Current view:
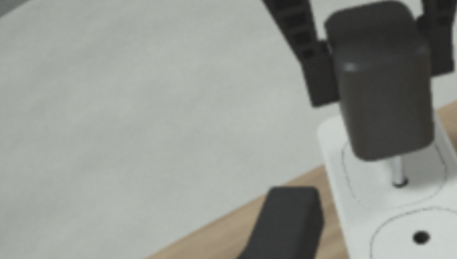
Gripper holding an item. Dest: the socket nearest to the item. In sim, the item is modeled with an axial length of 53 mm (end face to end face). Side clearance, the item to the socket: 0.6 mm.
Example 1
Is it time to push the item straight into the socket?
Yes. It's lined up and straight, so guide it straight in.

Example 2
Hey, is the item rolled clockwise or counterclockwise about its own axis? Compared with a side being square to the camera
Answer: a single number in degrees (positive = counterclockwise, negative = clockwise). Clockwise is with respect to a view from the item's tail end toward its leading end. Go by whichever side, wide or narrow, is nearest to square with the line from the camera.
+8
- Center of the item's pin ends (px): (391, 161)
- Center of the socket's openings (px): (393, 162)
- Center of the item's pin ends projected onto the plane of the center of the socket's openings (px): (392, 164)
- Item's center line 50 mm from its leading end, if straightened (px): (374, 37)
